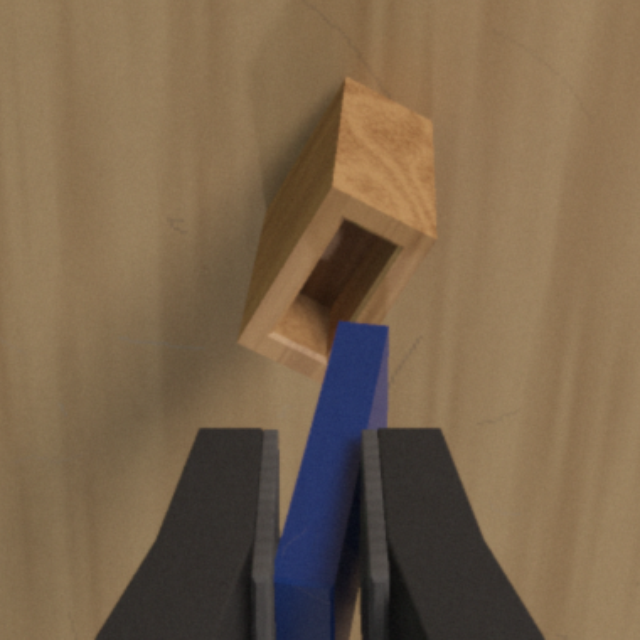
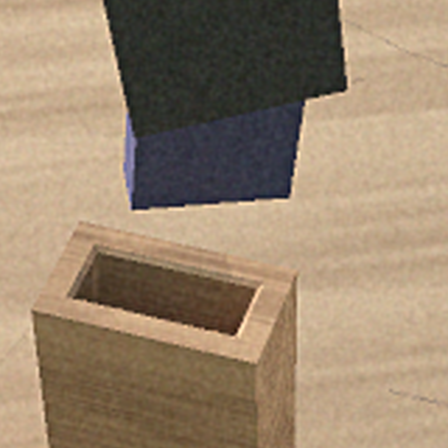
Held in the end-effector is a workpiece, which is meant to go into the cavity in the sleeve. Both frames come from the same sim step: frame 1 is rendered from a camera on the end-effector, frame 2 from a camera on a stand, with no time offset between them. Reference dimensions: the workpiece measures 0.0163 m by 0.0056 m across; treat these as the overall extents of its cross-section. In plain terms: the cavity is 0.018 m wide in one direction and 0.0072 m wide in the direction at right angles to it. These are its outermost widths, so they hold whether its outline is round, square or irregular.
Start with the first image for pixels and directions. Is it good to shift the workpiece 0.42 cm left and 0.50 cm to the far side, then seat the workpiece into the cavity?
No. That move goes the wrong way. Swing the workpiece's tail end 6° right and 5° to the near side, pivoting on its leading end. Roll it 28° clockwise, as seen from its tail end. Move the workpiece 0.42 cm left and 0.50 cm to the near side. Then push it straight in.

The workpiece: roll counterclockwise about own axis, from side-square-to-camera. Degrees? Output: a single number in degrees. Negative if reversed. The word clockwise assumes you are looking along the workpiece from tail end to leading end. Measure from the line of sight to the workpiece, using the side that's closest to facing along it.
+10
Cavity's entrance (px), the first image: [334, 292]
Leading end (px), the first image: [364, 379]
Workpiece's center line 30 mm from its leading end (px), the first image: [318, 582]
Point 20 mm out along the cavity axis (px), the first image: [324, 390]
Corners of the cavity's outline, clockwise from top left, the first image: [343, 221], [398, 248], [325, 359], [273, 334]
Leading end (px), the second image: [206, 186]
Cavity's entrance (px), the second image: [165, 289]
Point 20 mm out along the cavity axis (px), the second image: [157, 146]
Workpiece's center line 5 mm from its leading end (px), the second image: [209, 152]
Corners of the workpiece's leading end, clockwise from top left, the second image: [123, 171], [279, 159], [289, 200], [130, 213]
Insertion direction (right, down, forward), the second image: [0.05, 0.67, 0.74]
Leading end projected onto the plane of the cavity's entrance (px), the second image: [208, 256]
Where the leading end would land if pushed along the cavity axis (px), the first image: [366, 330]

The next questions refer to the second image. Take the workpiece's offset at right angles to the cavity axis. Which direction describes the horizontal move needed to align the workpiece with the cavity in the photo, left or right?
Left

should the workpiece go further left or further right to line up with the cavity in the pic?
further left
